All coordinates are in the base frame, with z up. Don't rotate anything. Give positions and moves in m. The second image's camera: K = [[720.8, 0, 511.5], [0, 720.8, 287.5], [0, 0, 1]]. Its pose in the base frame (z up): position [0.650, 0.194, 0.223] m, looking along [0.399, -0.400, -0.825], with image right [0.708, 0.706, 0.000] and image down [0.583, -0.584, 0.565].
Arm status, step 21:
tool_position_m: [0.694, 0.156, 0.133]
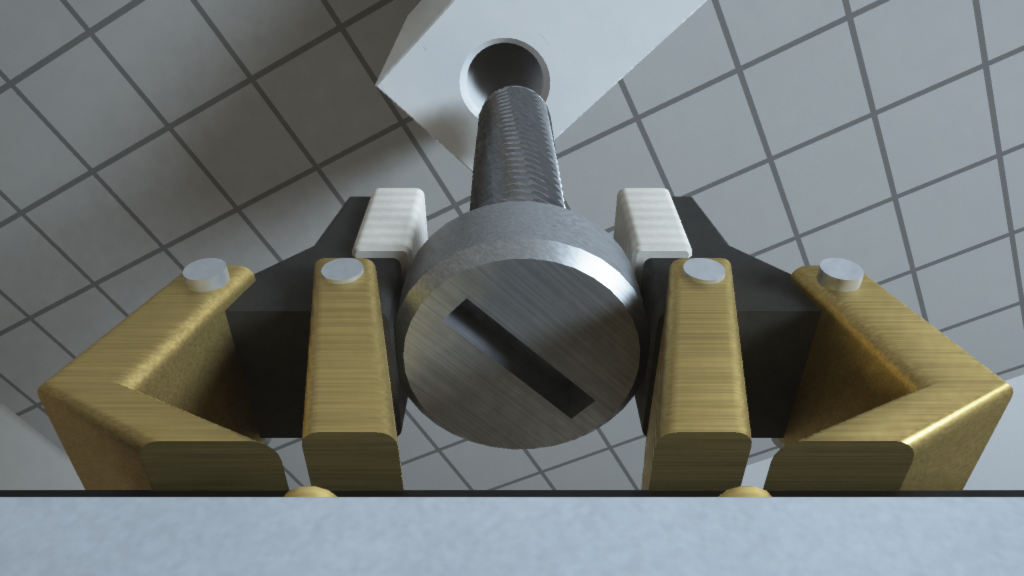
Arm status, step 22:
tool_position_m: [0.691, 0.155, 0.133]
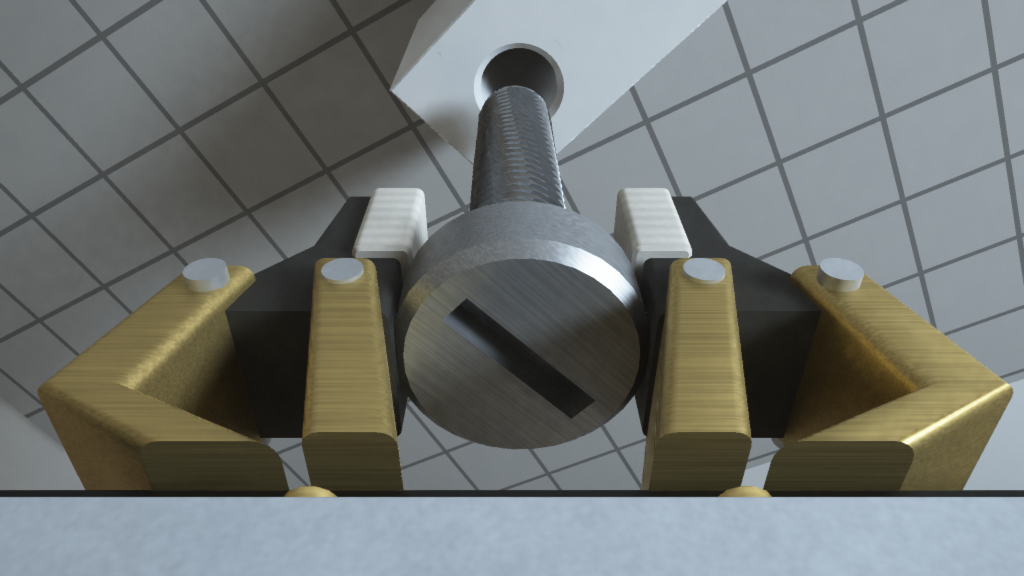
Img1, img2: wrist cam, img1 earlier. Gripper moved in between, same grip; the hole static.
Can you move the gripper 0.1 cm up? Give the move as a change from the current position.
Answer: [0.000, 0.000, 0.001]
